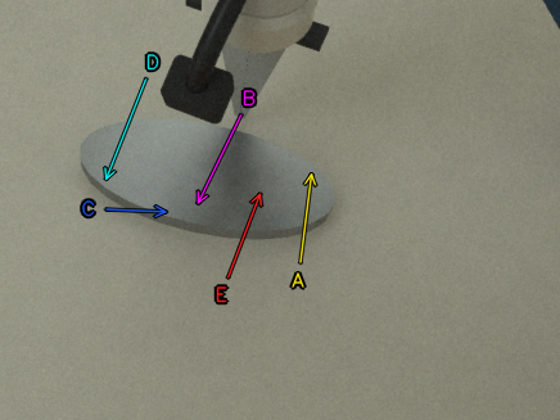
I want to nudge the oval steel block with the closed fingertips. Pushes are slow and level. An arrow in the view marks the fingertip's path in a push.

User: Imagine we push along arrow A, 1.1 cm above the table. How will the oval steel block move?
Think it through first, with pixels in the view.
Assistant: The push goes from (300, 262) to (311, 174).
In the view, it goes mostly up.
The center of mass is at (204, 177).
The push's line passes right of the center of mass.
Pushing up, right of the center of mass, turns it counterclockwise.
Answer: It slides, and turns counterclockwise by about 25° (seen from above).
